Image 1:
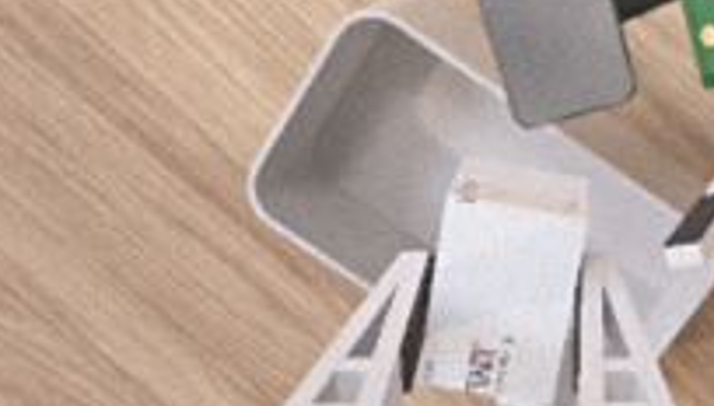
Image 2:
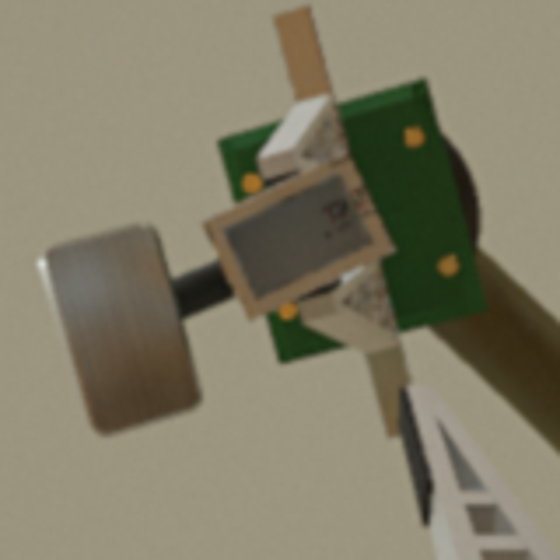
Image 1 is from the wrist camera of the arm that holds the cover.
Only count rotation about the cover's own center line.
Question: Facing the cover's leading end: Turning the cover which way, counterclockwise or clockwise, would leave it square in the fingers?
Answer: clockwise
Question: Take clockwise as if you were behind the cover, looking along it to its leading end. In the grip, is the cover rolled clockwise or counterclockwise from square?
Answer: clockwise
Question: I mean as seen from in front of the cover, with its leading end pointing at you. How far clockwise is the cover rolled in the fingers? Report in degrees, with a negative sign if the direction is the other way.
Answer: -11
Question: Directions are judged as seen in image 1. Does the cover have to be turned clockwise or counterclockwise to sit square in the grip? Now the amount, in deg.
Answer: counterclockwise, 11°
